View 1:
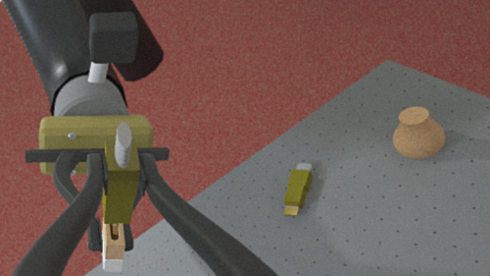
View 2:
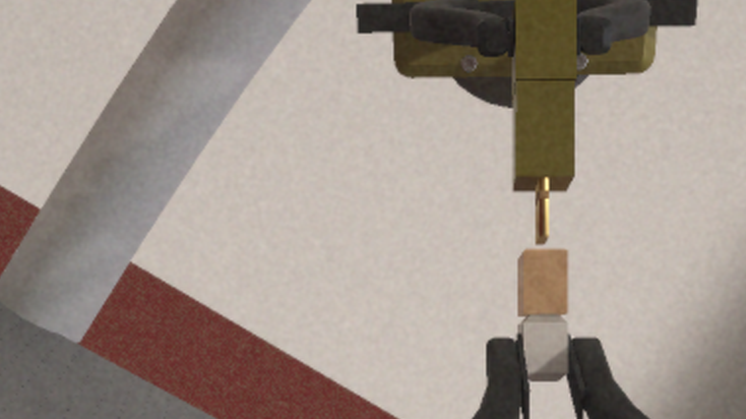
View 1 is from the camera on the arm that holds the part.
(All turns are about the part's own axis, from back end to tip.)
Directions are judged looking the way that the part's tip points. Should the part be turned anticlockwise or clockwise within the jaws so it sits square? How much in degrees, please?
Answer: Clockwise, 2°
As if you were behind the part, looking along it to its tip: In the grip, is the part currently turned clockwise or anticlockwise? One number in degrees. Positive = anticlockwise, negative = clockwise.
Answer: +2
